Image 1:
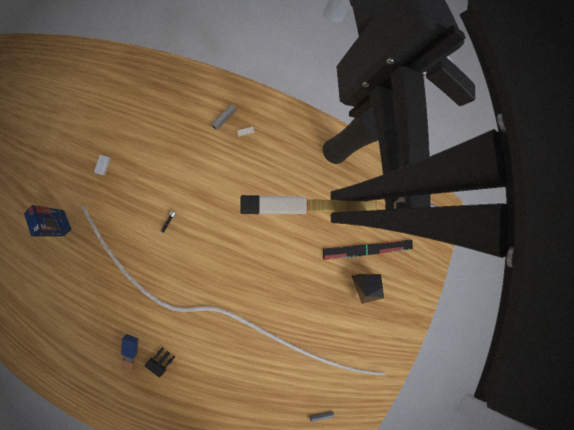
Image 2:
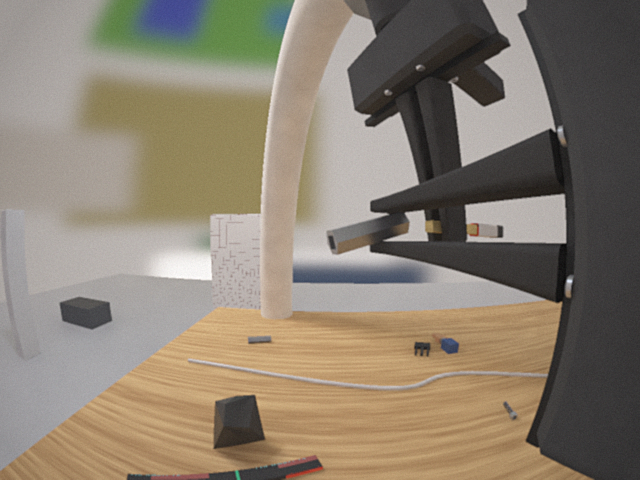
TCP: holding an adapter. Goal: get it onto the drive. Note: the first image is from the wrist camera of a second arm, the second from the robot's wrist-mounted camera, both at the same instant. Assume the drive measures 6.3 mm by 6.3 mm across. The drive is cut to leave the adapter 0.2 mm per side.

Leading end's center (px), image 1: (400,207)
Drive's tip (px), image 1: (373,207)
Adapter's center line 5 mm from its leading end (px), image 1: (404,208)
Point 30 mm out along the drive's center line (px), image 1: (411,208)
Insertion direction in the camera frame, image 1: [-0.97, 0.00, -0.23]
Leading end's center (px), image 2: (402,222)
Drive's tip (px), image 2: (428,226)
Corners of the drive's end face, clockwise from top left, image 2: (425,221), (432,220), (432,231), (425,232)
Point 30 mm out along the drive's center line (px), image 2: (385,223)
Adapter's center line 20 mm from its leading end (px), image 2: (371,231)
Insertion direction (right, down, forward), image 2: [0.93, 0.01, 0.36]
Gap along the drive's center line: 0.0194 m
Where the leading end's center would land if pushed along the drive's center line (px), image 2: (429,224)
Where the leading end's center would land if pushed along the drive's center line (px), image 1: (375,206)
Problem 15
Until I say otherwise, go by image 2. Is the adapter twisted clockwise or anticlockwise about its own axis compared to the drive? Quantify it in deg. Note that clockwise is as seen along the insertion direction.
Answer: 0°
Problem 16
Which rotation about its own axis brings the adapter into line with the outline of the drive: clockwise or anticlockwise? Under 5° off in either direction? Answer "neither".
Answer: neither
